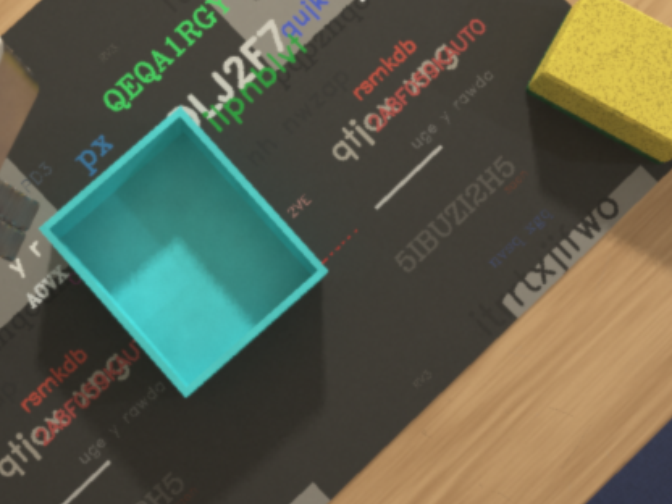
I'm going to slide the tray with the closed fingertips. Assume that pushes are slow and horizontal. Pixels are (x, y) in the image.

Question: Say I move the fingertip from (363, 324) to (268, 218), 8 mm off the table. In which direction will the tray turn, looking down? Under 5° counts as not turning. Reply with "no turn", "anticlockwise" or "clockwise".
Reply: anticlockwise
